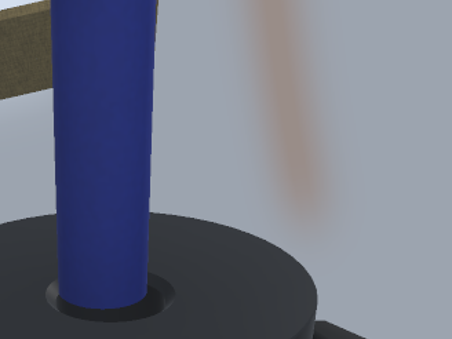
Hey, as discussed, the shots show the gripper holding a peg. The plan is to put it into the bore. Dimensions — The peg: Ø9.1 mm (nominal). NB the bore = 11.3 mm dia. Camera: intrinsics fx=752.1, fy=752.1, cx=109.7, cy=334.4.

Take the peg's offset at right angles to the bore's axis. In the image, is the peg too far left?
Yes

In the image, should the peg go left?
No
